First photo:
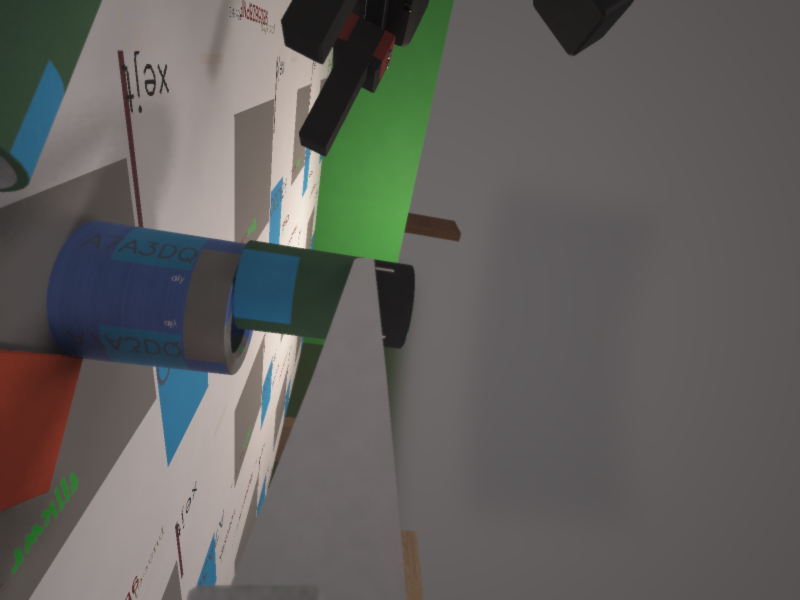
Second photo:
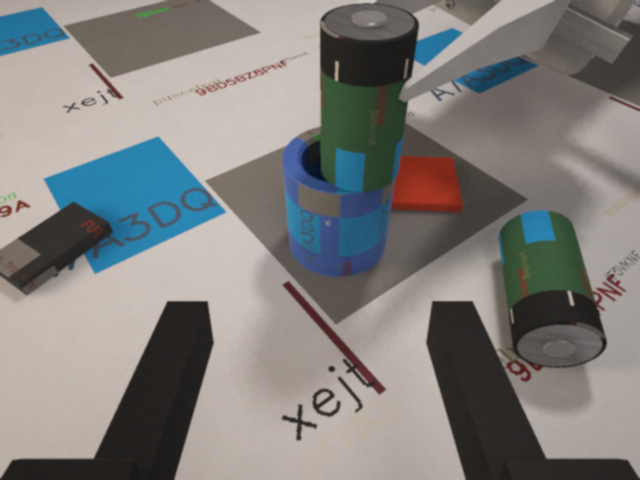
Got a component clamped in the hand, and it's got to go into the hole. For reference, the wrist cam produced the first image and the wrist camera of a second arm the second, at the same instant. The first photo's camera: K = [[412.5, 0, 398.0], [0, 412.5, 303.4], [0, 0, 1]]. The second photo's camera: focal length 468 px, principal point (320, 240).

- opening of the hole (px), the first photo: (244, 309)
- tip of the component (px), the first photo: (244, 284)
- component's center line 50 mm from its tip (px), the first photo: (378, 303)
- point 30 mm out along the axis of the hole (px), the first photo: (323, 319)
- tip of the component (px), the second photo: (359, 167)
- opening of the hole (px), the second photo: (339, 155)
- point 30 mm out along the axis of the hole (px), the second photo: (341, 93)
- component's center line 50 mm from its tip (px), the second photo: (367, 53)
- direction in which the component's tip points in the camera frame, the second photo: [0.01, 0.69, 0.73]
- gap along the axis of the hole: 0.2 mm
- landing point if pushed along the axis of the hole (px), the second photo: (359, 168)
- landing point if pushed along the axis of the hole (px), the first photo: (244, 284)
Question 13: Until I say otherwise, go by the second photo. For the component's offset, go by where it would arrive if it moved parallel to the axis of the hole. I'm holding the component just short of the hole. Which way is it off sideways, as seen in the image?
Right.
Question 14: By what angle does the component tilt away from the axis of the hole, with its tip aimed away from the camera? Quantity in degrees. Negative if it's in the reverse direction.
0
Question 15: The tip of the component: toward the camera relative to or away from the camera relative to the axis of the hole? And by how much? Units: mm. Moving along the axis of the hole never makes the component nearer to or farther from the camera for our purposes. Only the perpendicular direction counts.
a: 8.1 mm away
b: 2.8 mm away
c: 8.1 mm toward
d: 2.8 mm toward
c
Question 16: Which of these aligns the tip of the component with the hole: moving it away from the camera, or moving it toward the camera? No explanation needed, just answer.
away
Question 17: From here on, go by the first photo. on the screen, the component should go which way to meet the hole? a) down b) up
a
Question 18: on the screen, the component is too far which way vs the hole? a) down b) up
b
